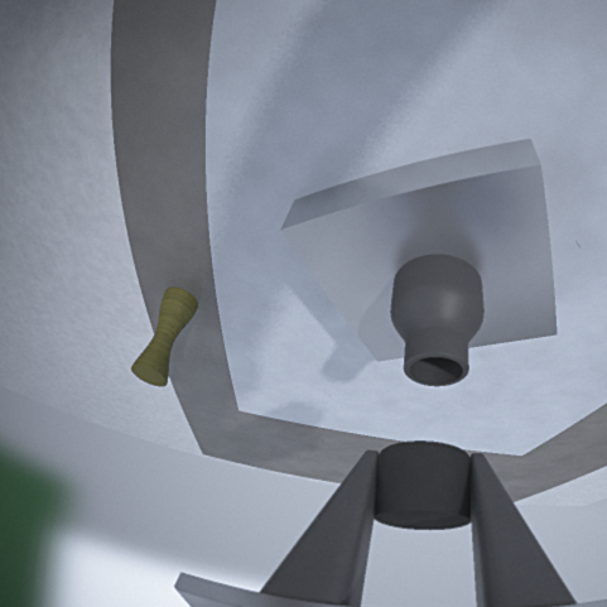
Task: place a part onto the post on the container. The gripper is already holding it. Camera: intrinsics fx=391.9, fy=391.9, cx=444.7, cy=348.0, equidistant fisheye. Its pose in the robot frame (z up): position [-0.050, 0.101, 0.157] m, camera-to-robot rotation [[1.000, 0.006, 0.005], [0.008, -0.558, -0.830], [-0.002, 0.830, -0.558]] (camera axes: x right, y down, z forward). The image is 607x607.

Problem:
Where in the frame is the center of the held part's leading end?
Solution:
(424, 458)
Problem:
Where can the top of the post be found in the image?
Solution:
(436, 371)
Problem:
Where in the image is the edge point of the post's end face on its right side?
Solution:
(467, 372)
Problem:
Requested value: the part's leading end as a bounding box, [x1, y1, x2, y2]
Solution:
[379, 440, 469, 472]
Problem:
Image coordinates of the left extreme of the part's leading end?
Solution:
(379, 456)
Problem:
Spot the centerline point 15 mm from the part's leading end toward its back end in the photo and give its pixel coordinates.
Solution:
(423, 496)
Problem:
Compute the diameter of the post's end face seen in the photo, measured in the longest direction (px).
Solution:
63
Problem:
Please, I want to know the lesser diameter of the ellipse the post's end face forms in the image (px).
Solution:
32
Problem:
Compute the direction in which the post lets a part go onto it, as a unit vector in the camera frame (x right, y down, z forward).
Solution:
[0.00, -0.83, 0.56]
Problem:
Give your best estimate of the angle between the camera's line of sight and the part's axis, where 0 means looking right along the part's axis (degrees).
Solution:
69
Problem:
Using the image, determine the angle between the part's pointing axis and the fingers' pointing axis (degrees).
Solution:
27
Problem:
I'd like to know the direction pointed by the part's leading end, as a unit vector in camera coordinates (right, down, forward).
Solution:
[0.01, -0.80, 0.61]
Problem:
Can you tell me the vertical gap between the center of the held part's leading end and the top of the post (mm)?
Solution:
39.4
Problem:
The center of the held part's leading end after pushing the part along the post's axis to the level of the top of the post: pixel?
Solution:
(427, 368)
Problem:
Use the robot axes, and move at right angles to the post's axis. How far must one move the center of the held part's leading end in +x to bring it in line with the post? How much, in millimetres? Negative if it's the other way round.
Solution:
3.8
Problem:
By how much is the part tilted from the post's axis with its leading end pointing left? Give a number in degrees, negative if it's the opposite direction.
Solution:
-1
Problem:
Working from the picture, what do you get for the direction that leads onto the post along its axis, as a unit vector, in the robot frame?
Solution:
[0.00, 0.00, -1.00]
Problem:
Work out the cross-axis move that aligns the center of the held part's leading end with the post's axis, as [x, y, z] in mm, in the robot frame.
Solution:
[3.8, -2.8, 0.0]
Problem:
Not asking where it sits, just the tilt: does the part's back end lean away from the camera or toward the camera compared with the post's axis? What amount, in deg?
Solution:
3° toward
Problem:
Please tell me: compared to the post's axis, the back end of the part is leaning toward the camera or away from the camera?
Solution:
Toward
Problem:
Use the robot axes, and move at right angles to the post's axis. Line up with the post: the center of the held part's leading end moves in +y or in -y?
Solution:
-y
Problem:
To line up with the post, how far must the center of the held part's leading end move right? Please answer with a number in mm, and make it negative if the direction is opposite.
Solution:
3.9
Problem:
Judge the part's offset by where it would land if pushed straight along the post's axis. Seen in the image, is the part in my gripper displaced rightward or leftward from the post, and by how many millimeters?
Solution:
Leftward, 3.9 mm
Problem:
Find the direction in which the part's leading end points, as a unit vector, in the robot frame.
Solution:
[0.01, -0.06, -1.00]
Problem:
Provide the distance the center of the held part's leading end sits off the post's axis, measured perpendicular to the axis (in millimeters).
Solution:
4.7
